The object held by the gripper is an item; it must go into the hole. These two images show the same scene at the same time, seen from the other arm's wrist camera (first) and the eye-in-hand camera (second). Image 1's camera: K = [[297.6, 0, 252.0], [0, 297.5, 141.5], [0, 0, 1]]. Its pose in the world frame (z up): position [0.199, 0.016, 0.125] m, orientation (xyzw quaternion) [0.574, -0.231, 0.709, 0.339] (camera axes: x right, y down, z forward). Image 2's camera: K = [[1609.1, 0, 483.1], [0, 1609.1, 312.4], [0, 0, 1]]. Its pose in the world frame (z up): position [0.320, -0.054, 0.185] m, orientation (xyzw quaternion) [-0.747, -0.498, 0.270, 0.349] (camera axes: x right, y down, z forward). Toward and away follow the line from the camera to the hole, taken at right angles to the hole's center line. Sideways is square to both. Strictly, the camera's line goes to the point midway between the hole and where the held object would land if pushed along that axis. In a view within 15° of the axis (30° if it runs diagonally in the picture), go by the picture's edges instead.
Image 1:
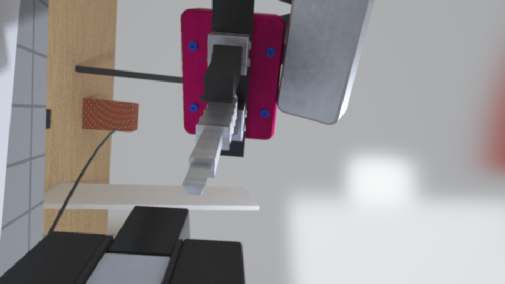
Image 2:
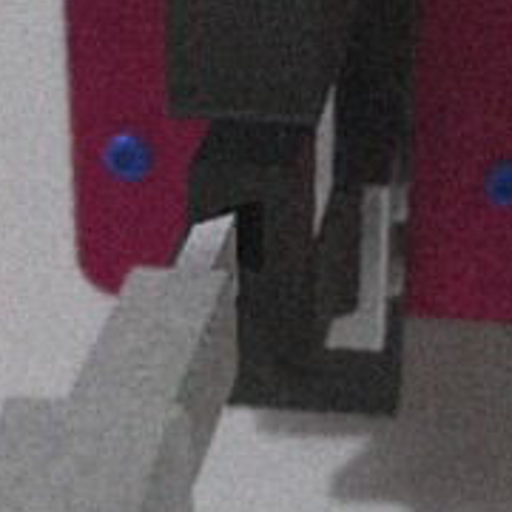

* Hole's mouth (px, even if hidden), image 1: (162, 222)
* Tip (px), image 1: (193, 190)
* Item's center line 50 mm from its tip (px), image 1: (220, 115)
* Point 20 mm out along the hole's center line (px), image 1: (186, 170)
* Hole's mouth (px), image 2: (240, 237)
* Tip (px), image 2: (216, 250)
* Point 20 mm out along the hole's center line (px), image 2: (186, 369)
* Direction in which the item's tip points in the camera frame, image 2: [0.02, -0.43, 0.90]
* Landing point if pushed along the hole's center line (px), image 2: (244, 187)
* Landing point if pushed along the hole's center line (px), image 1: (181, 222)
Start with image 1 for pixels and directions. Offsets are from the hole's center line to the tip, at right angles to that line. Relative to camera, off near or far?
Near
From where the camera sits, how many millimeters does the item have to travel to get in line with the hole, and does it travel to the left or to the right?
3.4 mm, to the left
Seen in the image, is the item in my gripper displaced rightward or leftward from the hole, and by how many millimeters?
Rightward, 3.4 mm
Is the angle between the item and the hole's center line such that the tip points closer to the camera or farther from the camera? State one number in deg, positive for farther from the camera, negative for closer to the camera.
0
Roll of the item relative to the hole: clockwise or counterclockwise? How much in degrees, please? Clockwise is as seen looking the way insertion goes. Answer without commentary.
Counterclockwise, 2 deg
